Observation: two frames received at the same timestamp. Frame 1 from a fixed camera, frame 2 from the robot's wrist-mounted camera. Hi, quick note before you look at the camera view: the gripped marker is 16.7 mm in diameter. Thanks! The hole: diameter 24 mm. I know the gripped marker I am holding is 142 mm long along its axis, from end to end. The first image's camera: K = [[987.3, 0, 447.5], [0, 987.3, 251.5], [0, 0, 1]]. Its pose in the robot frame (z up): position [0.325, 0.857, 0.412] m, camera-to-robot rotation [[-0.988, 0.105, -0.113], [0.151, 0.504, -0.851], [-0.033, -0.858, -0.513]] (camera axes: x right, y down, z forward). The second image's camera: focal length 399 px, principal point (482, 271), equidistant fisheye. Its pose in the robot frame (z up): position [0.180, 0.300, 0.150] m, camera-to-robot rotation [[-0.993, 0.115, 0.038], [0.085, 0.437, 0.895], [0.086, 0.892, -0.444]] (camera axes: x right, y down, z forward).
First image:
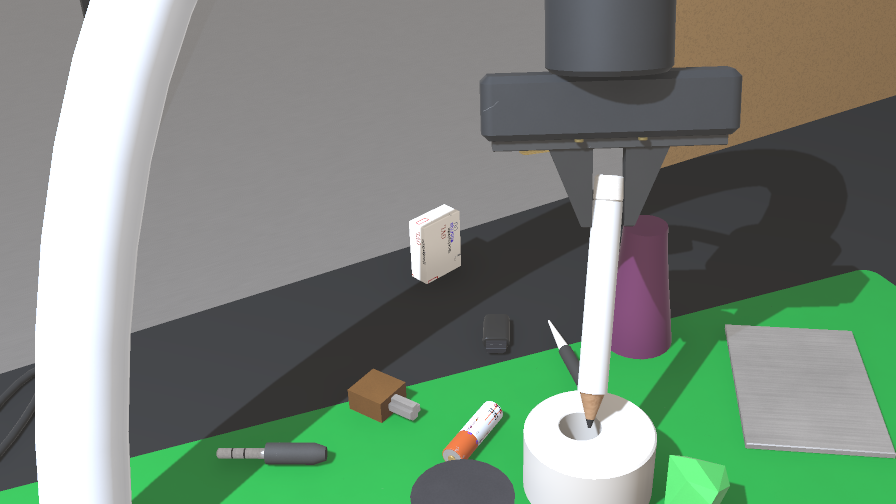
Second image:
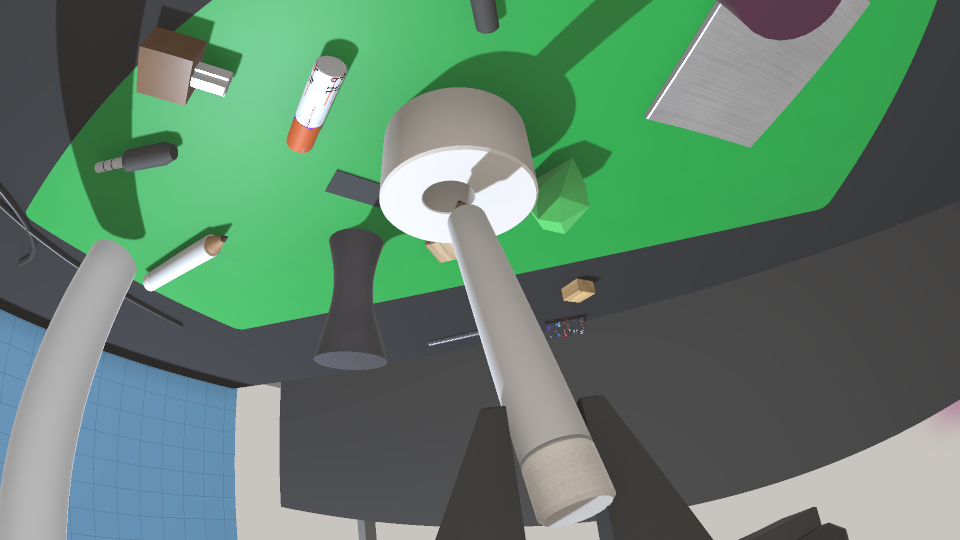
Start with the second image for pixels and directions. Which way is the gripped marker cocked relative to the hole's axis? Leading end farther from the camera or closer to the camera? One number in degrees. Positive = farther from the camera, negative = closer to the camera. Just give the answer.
28
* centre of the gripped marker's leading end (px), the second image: (459, 202)
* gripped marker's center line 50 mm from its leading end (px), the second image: (482, 260)
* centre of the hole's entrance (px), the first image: (580, 425)
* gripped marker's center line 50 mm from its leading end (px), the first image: (596, 339)
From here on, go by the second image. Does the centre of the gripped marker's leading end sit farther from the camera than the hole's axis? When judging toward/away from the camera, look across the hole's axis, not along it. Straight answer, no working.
yes
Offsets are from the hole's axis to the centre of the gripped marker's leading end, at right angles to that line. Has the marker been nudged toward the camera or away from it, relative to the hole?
Away from it
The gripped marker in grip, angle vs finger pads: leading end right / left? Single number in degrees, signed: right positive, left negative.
-6
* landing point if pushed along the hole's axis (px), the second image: (459, 201)
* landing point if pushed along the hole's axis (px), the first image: (589, 428)
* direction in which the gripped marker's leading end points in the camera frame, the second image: [-0.21, -0.56, 0.80]
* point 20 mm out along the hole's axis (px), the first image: (581, 397)
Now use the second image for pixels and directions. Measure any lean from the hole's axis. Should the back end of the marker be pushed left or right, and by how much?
Left, 7°
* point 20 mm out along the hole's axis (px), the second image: (451, 235)
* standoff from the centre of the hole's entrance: 0.5 mm
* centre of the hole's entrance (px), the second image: (449, 198)
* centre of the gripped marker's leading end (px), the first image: (589, 427)
